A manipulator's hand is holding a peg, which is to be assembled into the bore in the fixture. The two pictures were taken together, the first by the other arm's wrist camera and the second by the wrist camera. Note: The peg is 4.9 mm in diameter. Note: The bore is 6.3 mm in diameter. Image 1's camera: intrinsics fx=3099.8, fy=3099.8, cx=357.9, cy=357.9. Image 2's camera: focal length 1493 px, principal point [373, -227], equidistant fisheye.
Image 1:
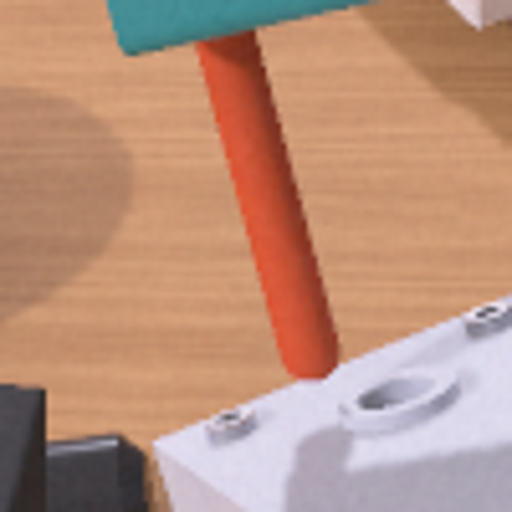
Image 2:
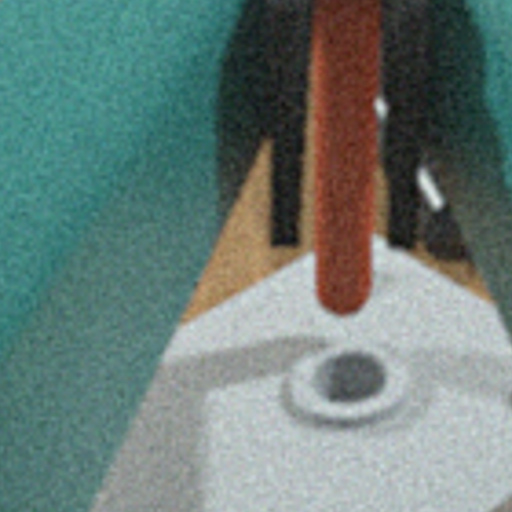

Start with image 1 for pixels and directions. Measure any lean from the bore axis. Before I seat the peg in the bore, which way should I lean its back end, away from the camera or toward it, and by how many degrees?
Toward the camera, by 7 degrees.
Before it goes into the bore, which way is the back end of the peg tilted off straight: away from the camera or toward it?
The back end is tilted 7° away from the camera.
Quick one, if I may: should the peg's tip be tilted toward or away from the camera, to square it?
Away
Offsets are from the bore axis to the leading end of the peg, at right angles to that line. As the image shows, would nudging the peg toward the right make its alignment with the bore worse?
No
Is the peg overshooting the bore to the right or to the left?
left
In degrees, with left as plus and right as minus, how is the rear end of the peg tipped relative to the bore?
-2°
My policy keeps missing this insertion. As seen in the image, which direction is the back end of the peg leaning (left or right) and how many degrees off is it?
Right, 2 degrees
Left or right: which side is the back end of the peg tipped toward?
Right
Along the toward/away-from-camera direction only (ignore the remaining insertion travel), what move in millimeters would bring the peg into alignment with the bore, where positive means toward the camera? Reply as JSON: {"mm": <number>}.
{"mm": 2.0}
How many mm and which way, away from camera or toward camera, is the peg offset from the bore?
2.0 mm away from the camera.
